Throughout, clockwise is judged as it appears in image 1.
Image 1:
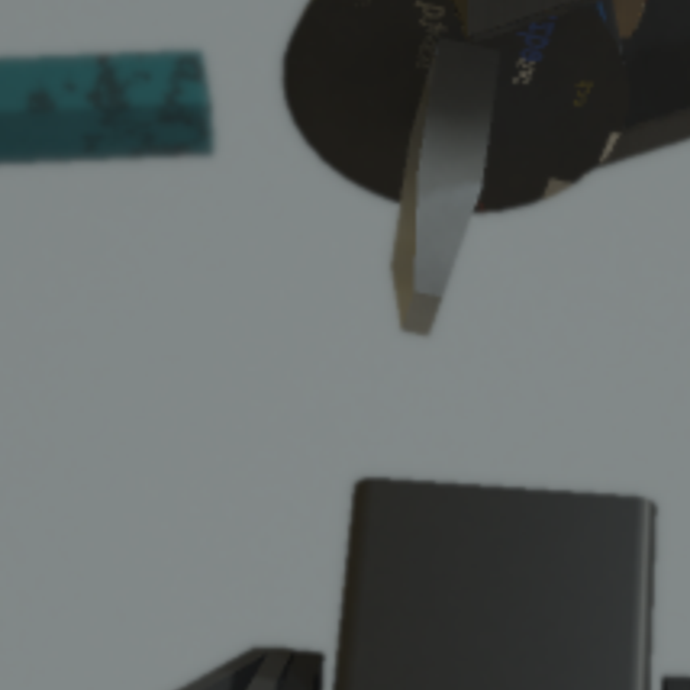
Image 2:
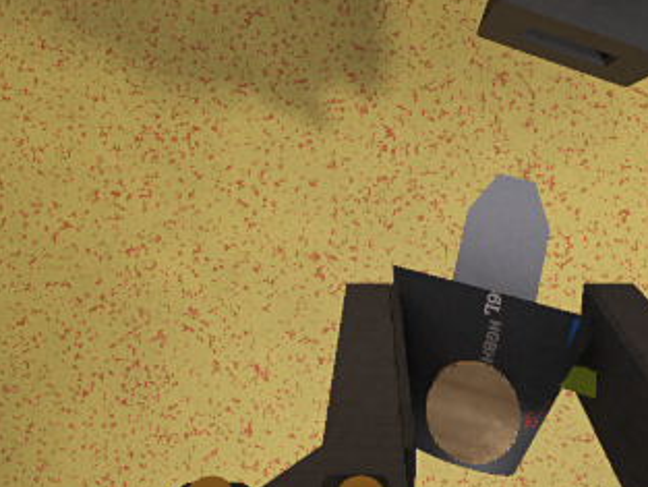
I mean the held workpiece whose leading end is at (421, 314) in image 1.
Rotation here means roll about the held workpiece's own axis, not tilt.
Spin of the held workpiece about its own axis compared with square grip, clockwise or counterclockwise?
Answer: Clockwise
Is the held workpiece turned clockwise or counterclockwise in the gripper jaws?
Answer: Clockwise
